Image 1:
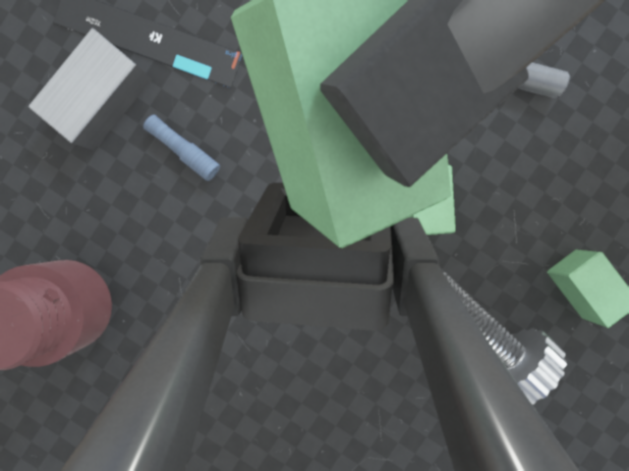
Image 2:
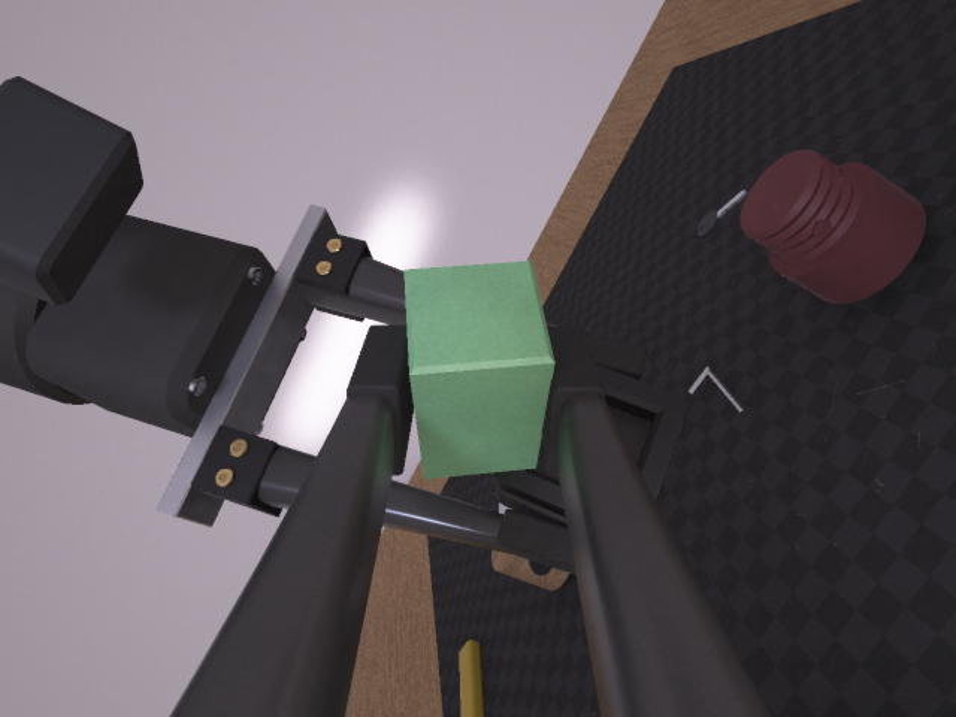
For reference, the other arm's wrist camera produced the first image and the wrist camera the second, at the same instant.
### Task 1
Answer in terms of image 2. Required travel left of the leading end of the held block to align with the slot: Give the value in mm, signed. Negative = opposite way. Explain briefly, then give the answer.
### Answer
Leading end at [474, 427], slot at [590, 437]
Gap along the axis ≈ 14.5 mm
Pushed straight in, it lands at [481, 444]
Its miss has a component of 109.5 px left
Scale that way ≈ 4.04 px/mm
Offset = 109.5 / 4.04 = 27.1 mm
=> -27.1
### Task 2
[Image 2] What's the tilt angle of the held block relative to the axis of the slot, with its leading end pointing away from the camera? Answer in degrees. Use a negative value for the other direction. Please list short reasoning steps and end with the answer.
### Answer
Leading end at [474, 427]
30 mm back along its center line: [475, 347]
If it were straight, that would be at [455, 377]
The difference has a component of 30.8 px farther from the camera
At about 4.88 px/mm, that's 30.8 / 4.88 = 6.3 mm
Its rear end leans asin(6.3 / 30) = 12° that way, so its leading end points closer to the camera
=> -12
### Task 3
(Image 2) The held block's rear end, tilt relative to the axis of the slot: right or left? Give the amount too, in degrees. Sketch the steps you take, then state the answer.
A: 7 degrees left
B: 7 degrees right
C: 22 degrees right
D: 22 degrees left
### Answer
Leading end at [474, 427]
30 mm back along its center line: [475, 347]
If it were straight, that would be at [455, 377]
The difference has a component of 20.5 px right
At about 5.32 px/mm, that's 20.5 / 5.32 = 3.9 mm
Its rear end leans asin(3.9 / 30) = 7° that way, so its leading end points left
=> B
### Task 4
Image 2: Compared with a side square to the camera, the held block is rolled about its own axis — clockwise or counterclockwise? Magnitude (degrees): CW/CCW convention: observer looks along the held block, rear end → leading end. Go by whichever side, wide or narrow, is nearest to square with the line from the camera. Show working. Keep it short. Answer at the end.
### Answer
Across its leading end, its midline runs from [425, 431] to [523, 422]
Square to the camera, that would run from [425, 427] to [523, 427]
So it's rolled about 6° counterclockwise
=> counterclockwise, 6 degrees
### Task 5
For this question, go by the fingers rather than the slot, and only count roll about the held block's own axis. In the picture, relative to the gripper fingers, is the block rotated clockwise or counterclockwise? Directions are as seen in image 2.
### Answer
It's rotated counterclockwise.
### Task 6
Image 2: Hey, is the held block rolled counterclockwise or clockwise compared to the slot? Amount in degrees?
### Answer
counterclockwise, 32 degrees
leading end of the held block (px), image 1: [365, 206]
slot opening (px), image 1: [320, 211]
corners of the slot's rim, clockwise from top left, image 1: [284, 190], [367, 194], [365, 237], [265, 231]
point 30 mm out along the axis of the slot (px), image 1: [320, 101]
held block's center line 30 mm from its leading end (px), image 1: [331, 52]
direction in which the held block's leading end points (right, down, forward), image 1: [0.25, 0.85, 0.46]
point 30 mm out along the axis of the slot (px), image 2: [598, 394]
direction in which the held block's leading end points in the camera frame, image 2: [-0.02, 0.59, 0.80]
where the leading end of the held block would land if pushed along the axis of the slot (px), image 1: [362, 263]
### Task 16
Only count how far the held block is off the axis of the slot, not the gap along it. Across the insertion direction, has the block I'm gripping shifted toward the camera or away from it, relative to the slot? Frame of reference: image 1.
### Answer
It has shifted toward the camera.
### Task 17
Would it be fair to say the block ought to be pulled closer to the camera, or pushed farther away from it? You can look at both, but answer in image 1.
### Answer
pushed
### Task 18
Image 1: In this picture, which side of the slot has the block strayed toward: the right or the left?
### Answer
It has strayed toward the right.
